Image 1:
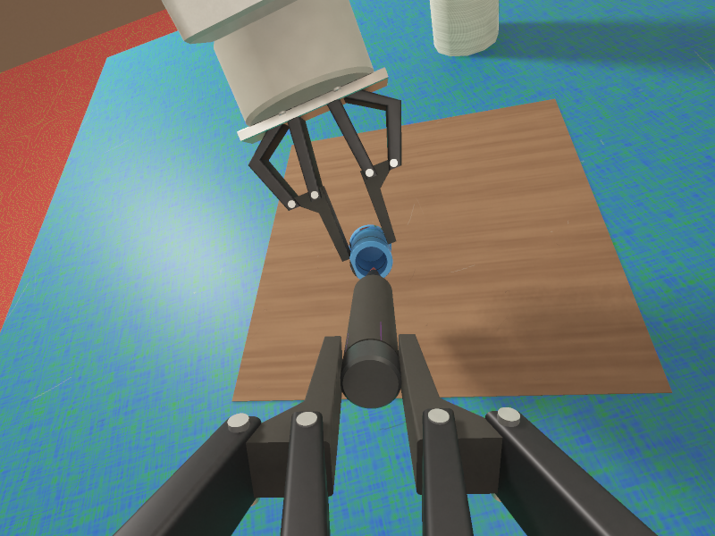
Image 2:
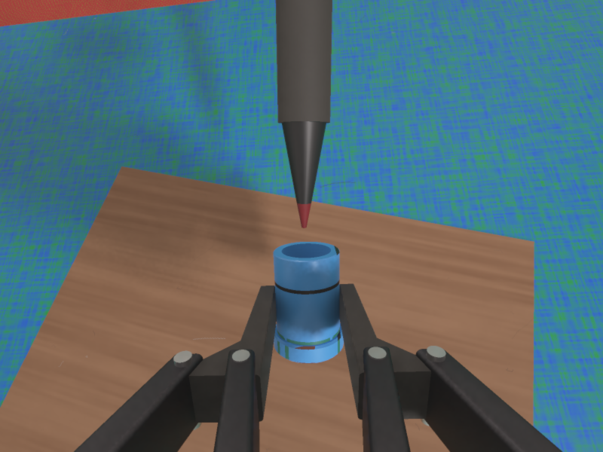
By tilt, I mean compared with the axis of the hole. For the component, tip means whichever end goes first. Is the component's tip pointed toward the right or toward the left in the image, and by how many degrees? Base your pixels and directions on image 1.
Toward the right, 1.8°
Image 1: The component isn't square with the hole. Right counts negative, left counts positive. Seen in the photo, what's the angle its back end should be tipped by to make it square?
-1.8°
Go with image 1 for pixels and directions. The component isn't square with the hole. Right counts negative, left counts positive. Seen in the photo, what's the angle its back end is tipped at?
1.8°
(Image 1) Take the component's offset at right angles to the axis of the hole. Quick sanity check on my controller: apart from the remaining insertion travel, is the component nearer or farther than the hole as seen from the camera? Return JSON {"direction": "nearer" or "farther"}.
{"direction": "farther"}
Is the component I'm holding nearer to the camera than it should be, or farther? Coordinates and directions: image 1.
It's farther than it should be.
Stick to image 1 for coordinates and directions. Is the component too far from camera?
Yes
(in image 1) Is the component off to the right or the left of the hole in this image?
The right
